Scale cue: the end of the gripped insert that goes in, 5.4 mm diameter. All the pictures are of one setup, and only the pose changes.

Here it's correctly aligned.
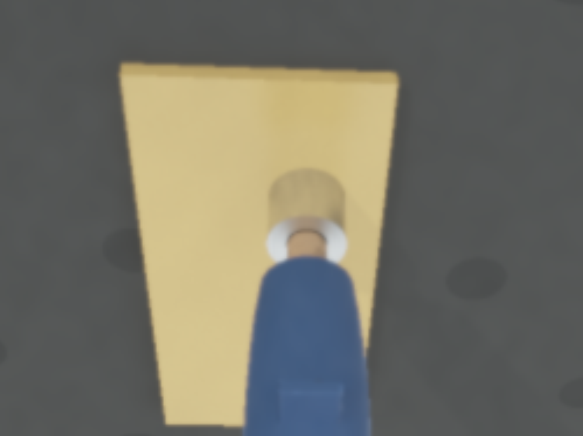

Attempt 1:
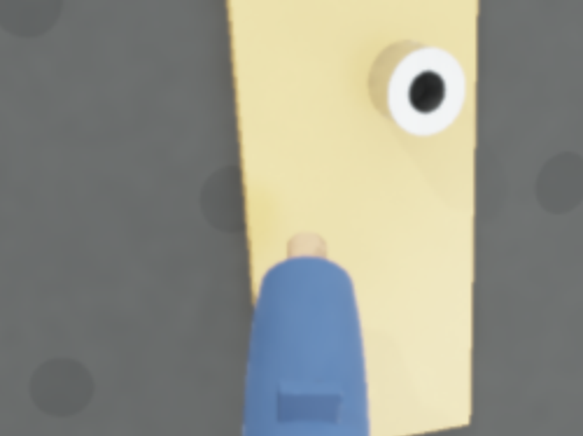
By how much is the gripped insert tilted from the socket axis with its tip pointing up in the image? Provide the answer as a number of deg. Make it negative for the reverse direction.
30

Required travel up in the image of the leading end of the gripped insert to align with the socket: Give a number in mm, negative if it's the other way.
17.8

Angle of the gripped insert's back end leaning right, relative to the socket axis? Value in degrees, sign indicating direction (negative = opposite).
-15
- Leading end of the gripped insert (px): (306, 245)
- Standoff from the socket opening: 2.8 mm

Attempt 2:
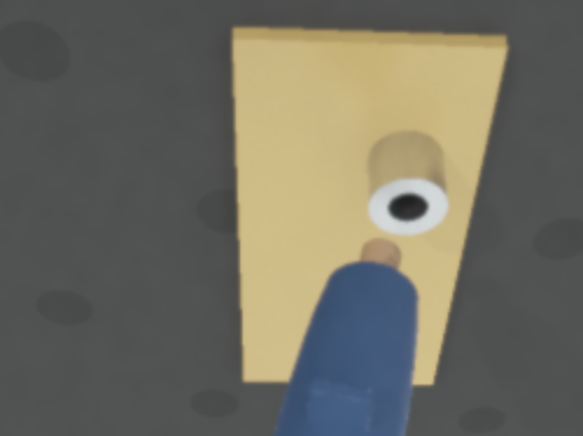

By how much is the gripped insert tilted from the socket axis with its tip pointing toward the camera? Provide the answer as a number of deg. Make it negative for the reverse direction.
-4

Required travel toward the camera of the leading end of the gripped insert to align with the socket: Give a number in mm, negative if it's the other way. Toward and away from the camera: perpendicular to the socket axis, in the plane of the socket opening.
0.8

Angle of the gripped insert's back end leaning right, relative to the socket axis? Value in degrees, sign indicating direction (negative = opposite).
-11
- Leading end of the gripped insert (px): (381, 252)
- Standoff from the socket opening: 6.7 mm

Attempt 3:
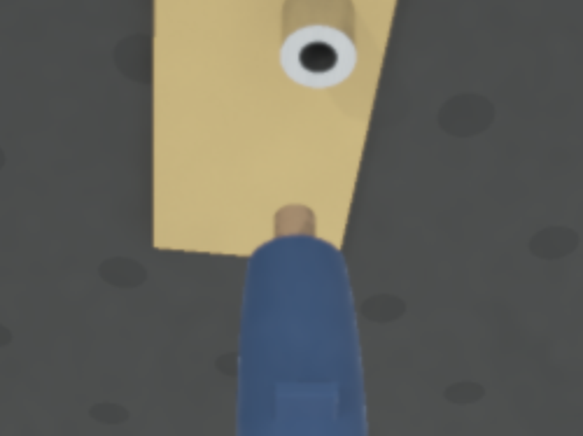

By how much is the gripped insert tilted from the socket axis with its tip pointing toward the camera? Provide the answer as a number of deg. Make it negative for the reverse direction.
3

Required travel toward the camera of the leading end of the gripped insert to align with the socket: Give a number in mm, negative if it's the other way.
-0.4

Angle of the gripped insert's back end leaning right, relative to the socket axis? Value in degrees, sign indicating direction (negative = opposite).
2
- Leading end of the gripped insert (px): (294, 216)
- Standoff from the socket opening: 29.0 mm

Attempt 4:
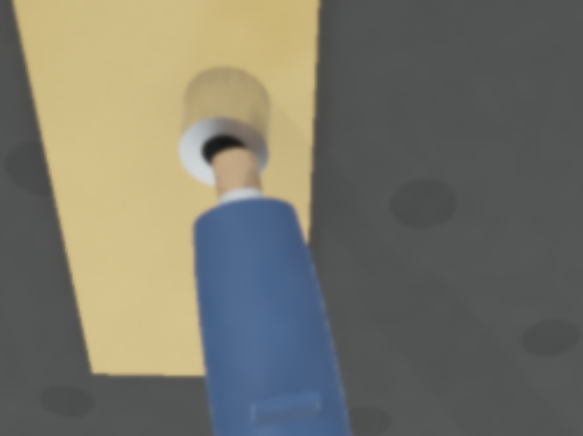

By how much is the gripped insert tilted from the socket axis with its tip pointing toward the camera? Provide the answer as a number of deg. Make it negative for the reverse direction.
21

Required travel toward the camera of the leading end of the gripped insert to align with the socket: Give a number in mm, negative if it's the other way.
-0.1

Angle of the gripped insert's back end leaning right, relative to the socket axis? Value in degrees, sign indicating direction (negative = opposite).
12
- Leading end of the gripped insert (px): (234, 160)
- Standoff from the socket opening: 1.2 mm

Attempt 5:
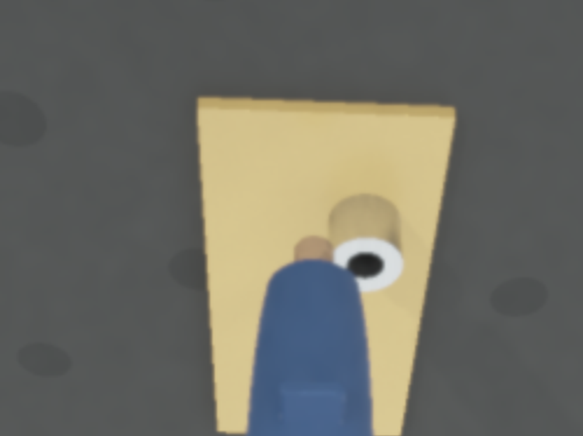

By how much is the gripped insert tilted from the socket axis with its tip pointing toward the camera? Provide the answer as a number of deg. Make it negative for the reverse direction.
-1

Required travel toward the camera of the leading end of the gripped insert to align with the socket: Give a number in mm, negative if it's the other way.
-8.5

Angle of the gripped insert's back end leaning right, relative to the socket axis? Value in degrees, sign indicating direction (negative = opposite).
-1
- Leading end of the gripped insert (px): (314, 249)
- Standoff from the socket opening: 5.1 mm

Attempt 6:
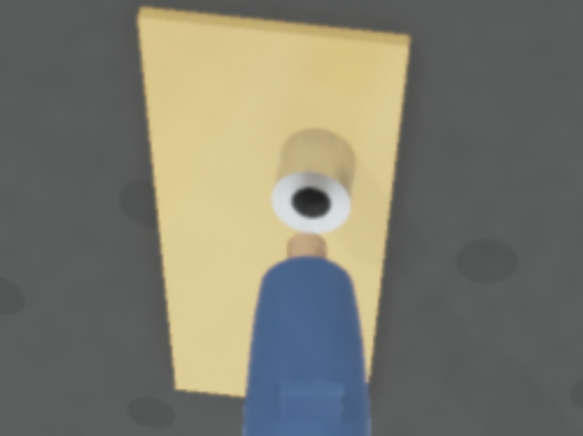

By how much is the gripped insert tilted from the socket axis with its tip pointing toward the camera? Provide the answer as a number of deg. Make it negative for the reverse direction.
1

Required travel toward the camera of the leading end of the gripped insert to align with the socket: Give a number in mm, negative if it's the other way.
1.9

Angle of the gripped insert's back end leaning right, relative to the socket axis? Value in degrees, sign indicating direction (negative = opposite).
7
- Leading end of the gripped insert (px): (306, 245)
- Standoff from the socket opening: 6.0 mm
